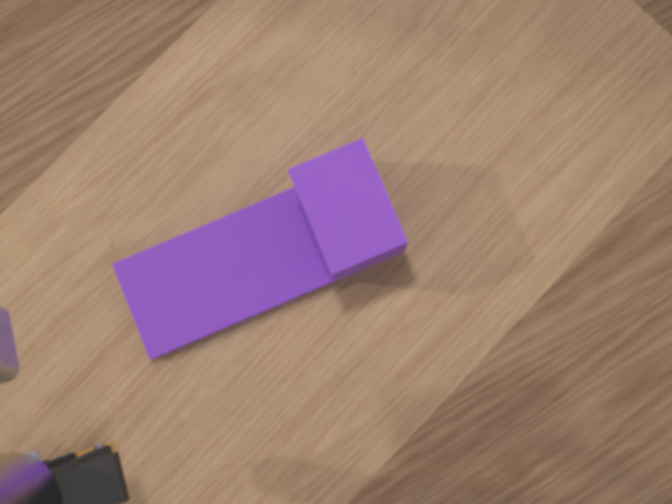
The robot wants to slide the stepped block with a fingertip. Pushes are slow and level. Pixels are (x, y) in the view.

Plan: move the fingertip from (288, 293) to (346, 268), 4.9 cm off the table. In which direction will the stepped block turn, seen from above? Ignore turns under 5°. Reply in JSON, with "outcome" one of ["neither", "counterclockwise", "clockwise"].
{"outcome": "counterclockwise"}
